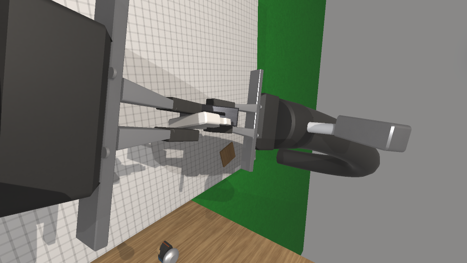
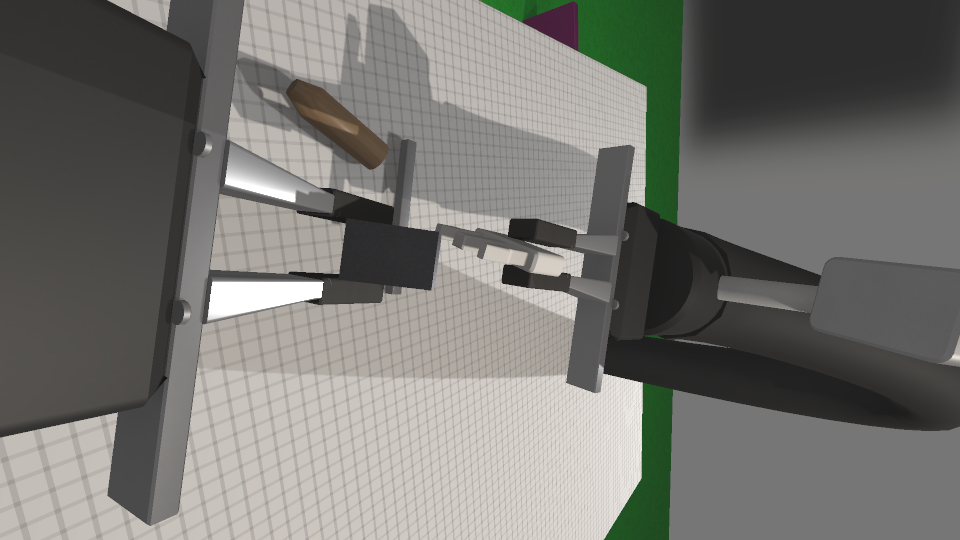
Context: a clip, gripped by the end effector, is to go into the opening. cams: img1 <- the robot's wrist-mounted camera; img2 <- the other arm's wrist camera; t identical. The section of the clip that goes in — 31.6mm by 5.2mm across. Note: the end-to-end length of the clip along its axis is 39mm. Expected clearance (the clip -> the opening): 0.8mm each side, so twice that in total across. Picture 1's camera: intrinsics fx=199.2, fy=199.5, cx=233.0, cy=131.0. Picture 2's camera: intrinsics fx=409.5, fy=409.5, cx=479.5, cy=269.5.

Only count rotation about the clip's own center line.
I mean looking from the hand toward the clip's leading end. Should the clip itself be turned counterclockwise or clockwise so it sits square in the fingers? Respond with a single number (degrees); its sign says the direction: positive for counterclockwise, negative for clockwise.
-13
